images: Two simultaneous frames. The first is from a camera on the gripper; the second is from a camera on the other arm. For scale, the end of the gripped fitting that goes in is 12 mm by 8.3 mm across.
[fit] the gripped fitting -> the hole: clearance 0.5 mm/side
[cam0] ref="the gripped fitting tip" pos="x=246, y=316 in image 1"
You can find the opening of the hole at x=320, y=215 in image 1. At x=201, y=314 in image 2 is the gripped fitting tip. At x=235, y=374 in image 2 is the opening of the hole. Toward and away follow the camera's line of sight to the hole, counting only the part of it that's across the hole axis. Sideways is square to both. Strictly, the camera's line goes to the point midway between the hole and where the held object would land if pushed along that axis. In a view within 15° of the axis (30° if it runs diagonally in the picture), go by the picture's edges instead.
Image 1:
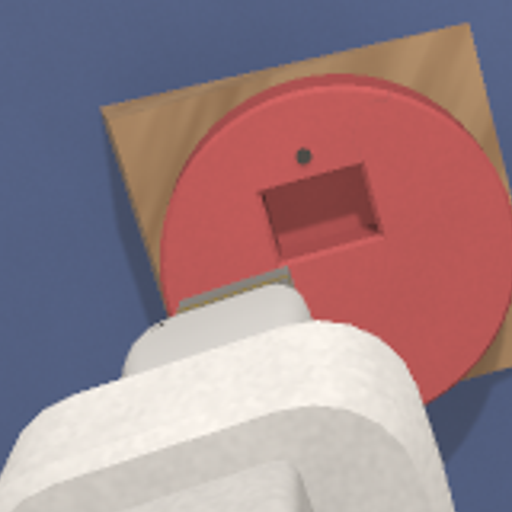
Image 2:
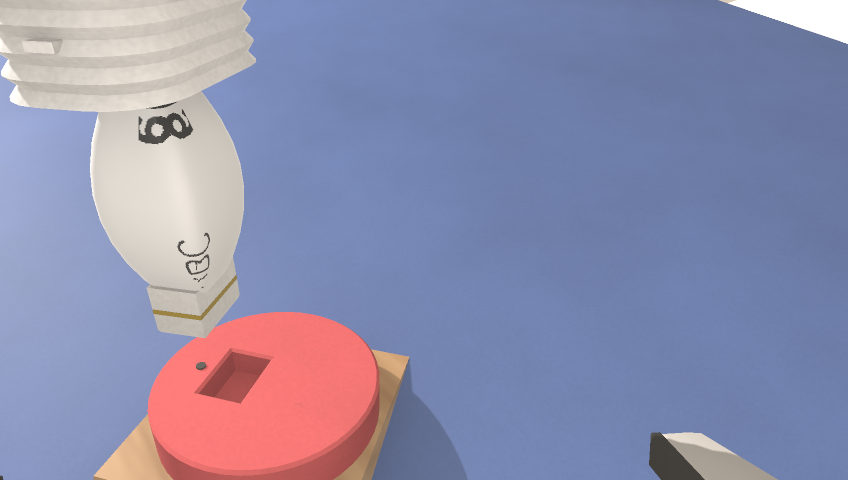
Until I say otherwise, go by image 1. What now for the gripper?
Roll the gripped fitting 3° clockwise, as seen from its rear end. Move the gripped fitting 9 mm right and 4 mm towards the camera. Then guide it straight in.
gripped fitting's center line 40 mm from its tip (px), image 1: x=229, y=486
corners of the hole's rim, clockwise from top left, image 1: x=260, y=195, x=361, y=167, x=380, y=235, x=280, y=263
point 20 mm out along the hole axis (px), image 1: x=327, y=266
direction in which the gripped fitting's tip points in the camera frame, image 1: [-0.08, -0.20, 0.98]
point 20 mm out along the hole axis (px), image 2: x=223, y=295
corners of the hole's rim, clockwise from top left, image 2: x=231, y=349, x=271, y=357, x=240, y=401, x=197, y=391
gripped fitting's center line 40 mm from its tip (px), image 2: x=148, y=79
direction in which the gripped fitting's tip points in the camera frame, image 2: [-0.01, 0.87, 0.49]
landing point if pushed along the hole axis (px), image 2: x=219, y=410
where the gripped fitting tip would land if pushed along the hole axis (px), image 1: x=250, y=250
